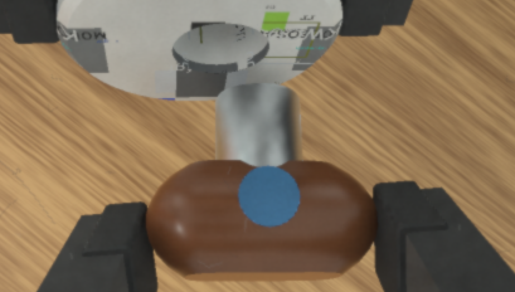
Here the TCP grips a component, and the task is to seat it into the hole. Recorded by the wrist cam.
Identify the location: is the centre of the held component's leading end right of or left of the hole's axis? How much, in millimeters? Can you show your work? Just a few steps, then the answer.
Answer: Tip at (257, 98), hole at (220, 50)
Gap along the axis ≈ 3.8 mm
Pushed straight in, it lands at (255, 83)
Its miss has a component of 32.2 px right
Scale that way ≈ 4.66 px/mm
Offset = 32.2 / 4.66 = 6.9 mm
Answer: Right, 6.9 mm
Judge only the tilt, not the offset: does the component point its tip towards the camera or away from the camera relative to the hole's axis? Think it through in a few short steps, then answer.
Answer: If it were straight, the component would be seen about 64° from end-on
It's seen about 68° from end-on
Its back end leans 68 - 64 = 4° away from the camera, so its tip points towards the camera
Answer: Towards
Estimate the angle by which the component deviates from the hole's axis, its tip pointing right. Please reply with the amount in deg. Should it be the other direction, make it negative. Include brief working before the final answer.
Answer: Tip at (257, 98)
30 mm back along its center line: (261, 231)
If it were straight, that would be at (268, 229)
The difference has a component of 6.7 px left
At about 4.81 px/mm, that's 6.7 / 4.81 = 1.4 mm
Its back end leans asin(1.4 / 30) = 3° that way, so its tip points right
Answer: 3
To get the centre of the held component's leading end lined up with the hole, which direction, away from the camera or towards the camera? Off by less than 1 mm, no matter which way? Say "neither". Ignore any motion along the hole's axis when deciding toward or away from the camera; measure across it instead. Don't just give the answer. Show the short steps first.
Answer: Tip at (257, 98), hole at (220, 50)
Gap along the axis ≈ 3.8 mm
Pushed straight in, it lands at (255, 83)
Its miss has a component of 36.1 px away from the camera
Scale that way ≈ 2.24 px/mm
Offset = 36.1 / 2.24 = 16.1 mm
Answer: Towards
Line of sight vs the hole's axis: 60 degrees
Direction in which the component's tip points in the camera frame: [-0.02, -0.95, 0.31]
